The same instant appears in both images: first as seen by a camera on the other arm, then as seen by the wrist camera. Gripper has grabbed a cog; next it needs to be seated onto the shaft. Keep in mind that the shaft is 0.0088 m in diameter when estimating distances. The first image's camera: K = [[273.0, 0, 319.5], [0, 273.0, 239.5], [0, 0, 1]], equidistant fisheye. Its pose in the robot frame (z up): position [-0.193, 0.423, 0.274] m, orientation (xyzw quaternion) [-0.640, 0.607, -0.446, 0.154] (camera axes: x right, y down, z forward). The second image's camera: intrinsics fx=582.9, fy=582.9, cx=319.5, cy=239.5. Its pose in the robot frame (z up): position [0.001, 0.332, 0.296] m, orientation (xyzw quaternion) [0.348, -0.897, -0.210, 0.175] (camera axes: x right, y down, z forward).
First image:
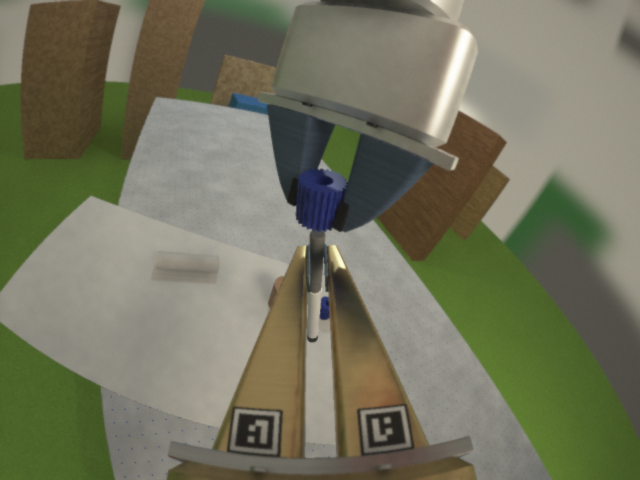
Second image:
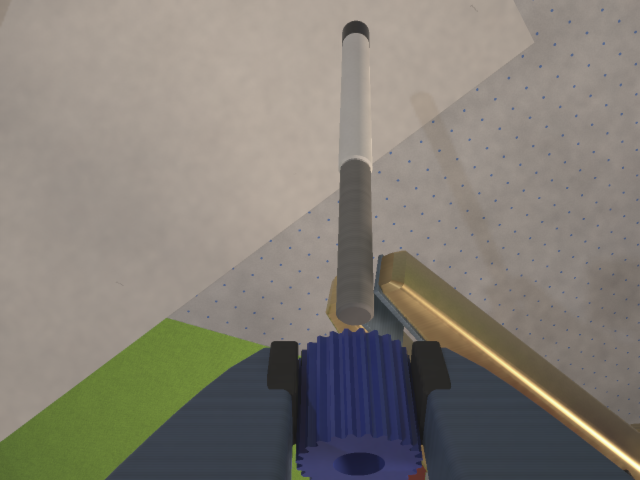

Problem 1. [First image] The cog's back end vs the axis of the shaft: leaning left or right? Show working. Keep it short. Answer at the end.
Leading end at (318, 217)
20 mm back along its center line: (322, 185)
If it were straight, that would be at (319, 185)
The difference has a component of 2.8 px right
At about 2.07 px/mm, that's 2.8 / 2.07 = 1.4 mm
Its back end leans asin(1.4 / 20) = 4° that way, so its leading end points left
Final answer: right
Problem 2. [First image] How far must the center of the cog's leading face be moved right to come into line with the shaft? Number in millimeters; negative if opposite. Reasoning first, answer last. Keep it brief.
Leading end at (318, 217), shaft at (317, 233)
Gap along the axis ≈ 11.7 mm
Pushed straight on, it lands at (317, 233)
Its miss has a component of 0.4 px left
Scale that way ≈ 1.8 px/mm
Offset = 0.4 / 1.8 = 0.2 mm
Final answer: 0.2
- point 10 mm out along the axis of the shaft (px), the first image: (318, 219)
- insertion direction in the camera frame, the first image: [-0.04, 0.72, 0.69]
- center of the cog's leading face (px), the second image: (353, 361)
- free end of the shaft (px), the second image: (355, 316)
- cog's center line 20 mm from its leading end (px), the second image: (358, 449)
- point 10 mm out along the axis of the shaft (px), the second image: (354, 354)
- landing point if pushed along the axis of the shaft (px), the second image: (354, 316)
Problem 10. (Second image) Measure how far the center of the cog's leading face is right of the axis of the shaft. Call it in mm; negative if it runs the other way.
-0.2
